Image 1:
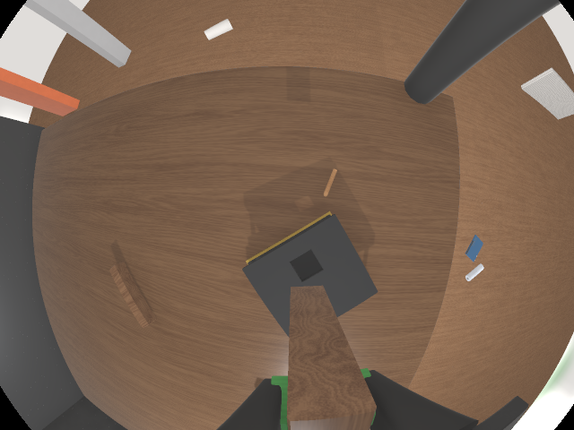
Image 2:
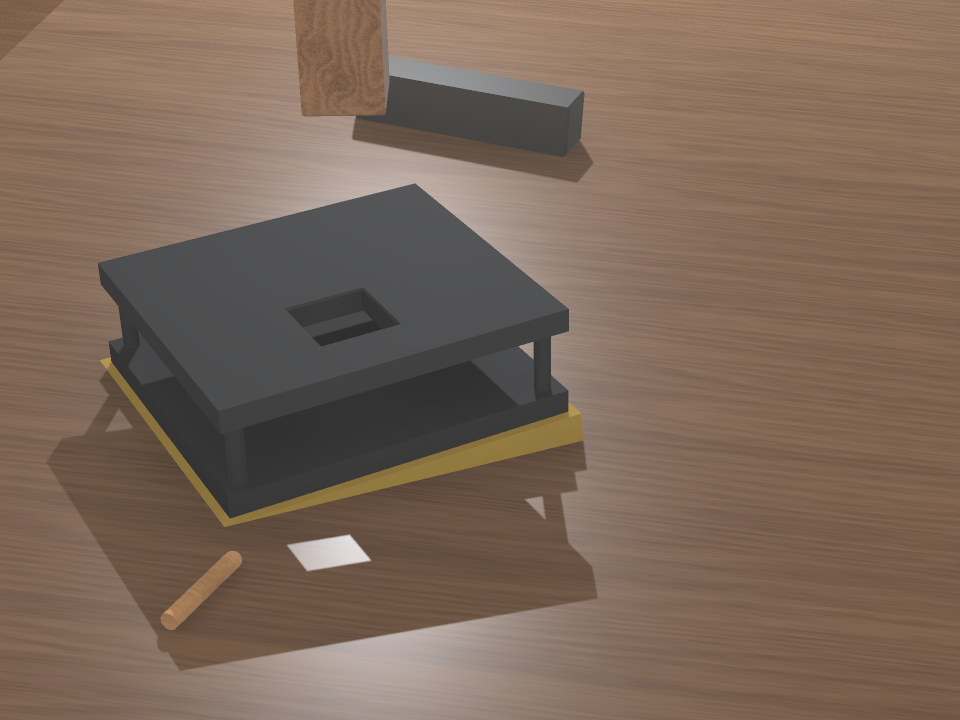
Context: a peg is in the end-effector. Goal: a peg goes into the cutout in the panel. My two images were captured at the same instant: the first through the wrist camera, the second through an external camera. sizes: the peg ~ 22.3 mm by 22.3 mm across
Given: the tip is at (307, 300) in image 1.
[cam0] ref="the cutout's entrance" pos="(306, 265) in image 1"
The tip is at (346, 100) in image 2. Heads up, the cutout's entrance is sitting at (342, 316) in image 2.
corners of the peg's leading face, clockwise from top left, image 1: (291, 287), (321, 286), (321, 312), (292, 314)
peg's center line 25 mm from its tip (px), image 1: (309, 316)
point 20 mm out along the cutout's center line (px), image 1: (308, 271)
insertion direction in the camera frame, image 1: [0.00, 0.02, 1.00]
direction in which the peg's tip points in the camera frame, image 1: [0.00, 0.02, 1.00]
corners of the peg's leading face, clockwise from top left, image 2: (311, 86), (386, 84), (383, 115), (304, 116)
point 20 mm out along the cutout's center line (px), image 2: (338, 253)
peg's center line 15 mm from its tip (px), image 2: (343, 48)
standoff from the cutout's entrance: 60.7 mm
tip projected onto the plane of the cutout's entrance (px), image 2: (358, 297)
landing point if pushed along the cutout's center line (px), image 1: (303, 276)
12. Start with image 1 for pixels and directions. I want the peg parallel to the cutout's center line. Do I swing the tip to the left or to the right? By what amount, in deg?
0 deg
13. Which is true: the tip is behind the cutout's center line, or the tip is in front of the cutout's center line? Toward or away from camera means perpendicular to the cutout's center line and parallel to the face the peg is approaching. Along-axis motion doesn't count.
behind
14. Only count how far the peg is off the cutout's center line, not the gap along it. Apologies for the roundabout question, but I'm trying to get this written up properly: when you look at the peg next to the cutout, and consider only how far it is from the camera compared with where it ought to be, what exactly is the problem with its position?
It's too far from the camera
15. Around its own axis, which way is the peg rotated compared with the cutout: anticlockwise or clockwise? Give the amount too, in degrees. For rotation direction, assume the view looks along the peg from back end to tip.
29 deg clockwise
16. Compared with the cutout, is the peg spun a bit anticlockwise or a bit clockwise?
clockwise
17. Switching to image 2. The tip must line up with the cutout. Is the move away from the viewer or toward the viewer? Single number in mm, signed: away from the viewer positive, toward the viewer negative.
-10.6
